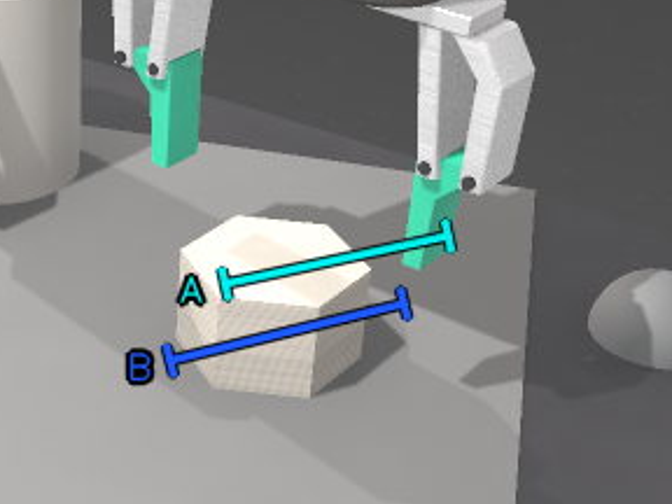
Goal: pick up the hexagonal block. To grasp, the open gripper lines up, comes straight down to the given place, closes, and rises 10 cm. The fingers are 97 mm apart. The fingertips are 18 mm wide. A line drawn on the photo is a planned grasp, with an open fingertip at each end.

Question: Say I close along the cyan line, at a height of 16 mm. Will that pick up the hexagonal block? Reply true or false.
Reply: false
